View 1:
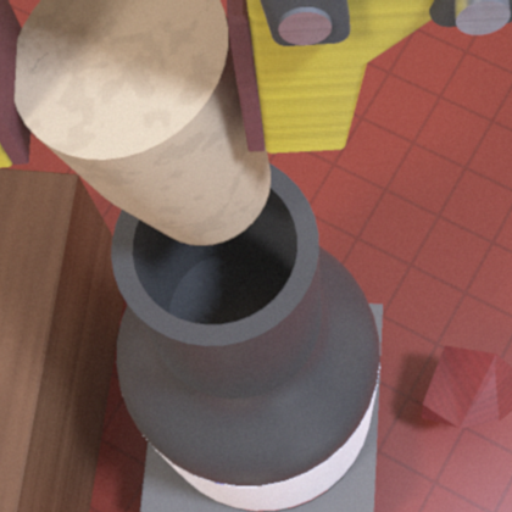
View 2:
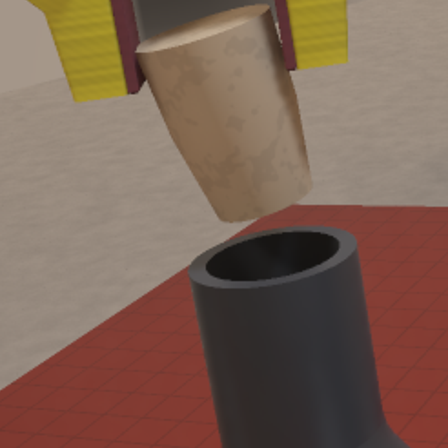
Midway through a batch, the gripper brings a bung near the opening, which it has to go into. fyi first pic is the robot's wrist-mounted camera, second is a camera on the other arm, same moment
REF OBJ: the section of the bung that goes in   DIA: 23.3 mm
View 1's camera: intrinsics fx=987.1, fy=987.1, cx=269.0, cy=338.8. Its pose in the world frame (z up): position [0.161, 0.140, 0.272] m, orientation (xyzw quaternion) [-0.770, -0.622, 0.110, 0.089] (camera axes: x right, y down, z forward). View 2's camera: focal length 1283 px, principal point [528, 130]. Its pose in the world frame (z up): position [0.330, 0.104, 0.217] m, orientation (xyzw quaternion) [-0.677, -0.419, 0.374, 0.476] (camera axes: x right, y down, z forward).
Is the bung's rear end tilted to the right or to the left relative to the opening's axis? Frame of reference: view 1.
left

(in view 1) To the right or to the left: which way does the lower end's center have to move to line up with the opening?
left

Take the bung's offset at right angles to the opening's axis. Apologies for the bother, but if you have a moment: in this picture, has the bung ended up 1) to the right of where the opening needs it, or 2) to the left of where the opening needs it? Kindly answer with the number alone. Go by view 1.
1

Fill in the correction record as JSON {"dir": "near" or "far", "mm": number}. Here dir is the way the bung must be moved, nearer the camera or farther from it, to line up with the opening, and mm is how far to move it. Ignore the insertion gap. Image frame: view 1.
{"dir": "near", "mm": 5.5}

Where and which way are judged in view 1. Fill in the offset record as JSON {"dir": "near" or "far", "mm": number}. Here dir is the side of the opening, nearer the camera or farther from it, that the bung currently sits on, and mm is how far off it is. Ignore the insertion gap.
{"dir": "far", "mm": 5.5}
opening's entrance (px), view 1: [214, 245]
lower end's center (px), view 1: [207, 184]
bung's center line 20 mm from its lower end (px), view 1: [160, 116]
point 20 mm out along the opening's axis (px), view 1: [196, 187]
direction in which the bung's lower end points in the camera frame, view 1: [0.23, 0.26, 0.94]
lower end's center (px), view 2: [265, 200]
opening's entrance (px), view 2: [273, 255]
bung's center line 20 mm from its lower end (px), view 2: [229, 100]
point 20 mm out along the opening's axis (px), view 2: [255, 150]
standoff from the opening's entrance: 8.7 mm
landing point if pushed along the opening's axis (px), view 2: [273, 244]
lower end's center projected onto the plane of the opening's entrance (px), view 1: [214, 209]

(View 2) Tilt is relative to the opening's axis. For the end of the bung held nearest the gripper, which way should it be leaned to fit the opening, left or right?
right
